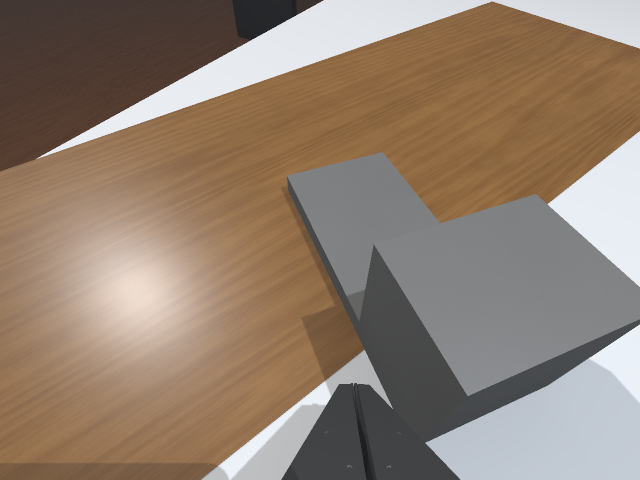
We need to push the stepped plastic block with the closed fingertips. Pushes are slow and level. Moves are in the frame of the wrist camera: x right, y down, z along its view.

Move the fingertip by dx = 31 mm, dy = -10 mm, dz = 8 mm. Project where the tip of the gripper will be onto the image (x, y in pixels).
(446, 355)

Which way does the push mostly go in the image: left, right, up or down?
right

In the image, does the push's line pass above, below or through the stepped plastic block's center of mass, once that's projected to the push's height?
Below it

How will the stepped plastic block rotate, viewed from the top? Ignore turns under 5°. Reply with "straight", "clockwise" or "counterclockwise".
counterclockwise
